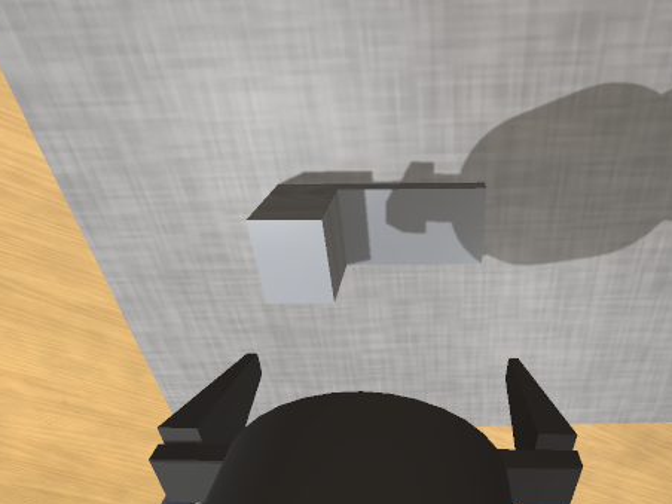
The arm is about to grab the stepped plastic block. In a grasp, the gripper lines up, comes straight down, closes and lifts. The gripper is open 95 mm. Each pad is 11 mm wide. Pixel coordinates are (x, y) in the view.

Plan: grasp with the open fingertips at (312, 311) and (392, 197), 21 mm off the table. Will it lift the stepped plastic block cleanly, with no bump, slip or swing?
No
